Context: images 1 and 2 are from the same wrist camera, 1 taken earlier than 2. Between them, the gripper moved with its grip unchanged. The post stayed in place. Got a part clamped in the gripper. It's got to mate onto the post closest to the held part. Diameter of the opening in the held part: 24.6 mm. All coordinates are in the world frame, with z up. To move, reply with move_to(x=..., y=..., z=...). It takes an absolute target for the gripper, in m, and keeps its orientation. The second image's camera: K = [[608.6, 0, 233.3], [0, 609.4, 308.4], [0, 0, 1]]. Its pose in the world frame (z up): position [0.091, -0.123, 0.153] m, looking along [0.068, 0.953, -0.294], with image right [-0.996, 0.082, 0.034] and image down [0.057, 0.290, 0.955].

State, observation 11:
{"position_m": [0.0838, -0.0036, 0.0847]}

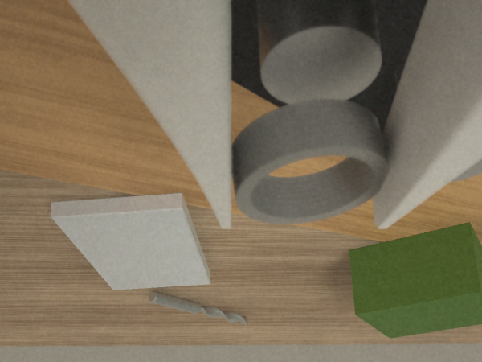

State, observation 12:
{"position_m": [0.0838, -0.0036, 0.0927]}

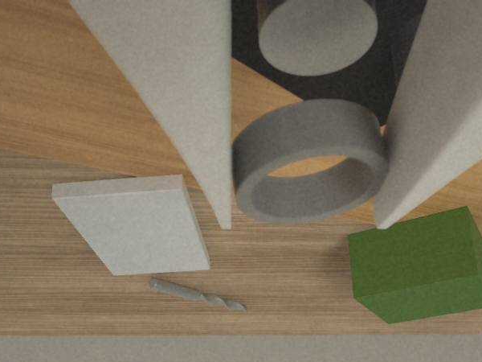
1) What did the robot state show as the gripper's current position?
[0.0838, -0.0036, 0.0927]

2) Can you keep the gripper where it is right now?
move_to(x=0.0838, y=-0.0036, z=0.0927)

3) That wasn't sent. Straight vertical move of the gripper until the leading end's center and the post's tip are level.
move_to(x=0.0838, y=-0.0036, z=0.0718)
